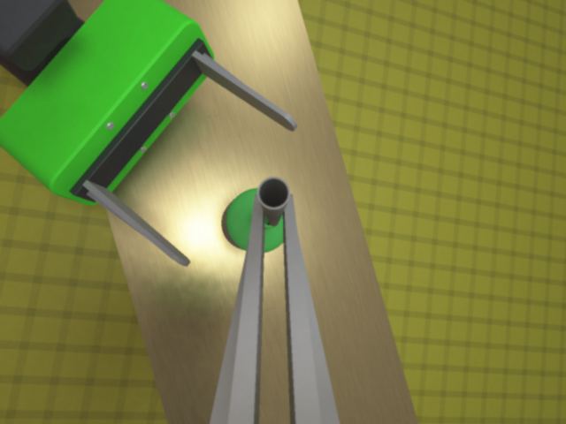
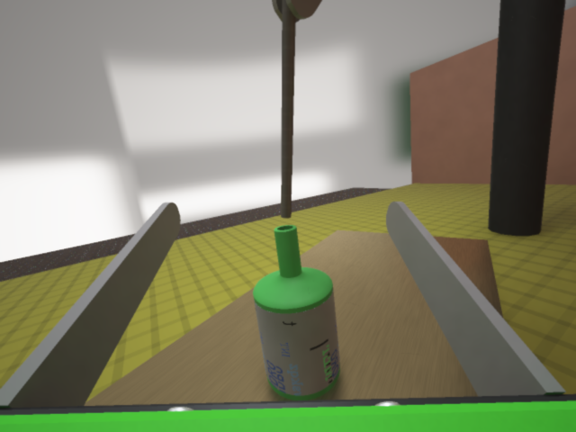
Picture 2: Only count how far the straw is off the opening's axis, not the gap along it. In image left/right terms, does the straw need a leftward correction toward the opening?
Yes
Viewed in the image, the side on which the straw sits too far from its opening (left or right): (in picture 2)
Right
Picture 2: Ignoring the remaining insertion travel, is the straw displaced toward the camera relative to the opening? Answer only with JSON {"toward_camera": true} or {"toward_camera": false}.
{"toward_camera": false}
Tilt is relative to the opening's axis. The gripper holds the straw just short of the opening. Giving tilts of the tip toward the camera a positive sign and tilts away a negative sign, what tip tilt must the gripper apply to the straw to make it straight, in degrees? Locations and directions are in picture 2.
+10°
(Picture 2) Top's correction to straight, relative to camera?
10° away from the camera.
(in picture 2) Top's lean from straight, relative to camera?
10° toward the camera.
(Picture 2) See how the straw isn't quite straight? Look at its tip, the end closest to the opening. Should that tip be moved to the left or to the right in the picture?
Right
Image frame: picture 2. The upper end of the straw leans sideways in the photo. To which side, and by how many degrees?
Right, 7°
